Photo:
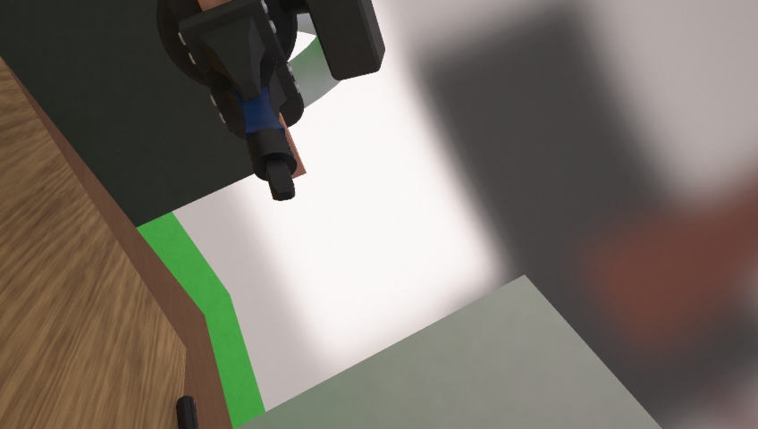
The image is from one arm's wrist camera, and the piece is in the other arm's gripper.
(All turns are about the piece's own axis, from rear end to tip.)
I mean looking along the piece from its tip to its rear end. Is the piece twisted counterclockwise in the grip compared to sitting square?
No
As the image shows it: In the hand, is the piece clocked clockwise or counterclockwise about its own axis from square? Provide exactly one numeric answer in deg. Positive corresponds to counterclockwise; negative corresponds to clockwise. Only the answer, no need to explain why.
-16
